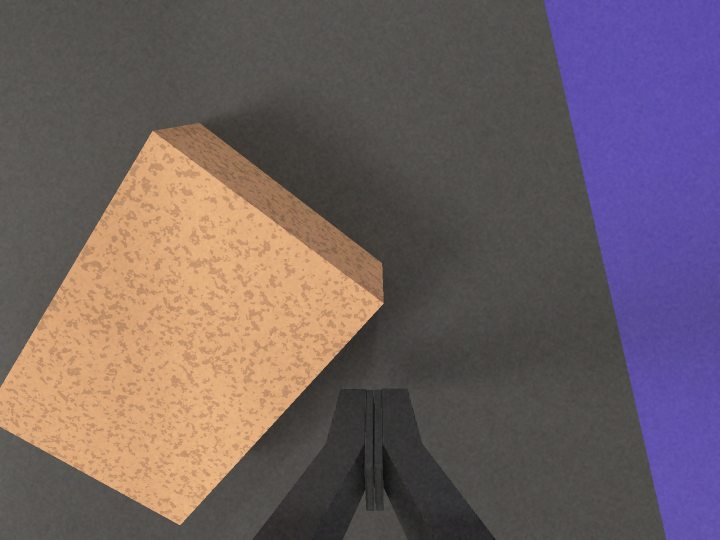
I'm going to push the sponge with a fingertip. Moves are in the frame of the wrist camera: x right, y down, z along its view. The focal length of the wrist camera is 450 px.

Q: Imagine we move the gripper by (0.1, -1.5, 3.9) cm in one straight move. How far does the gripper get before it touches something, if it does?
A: About 1.6 cm
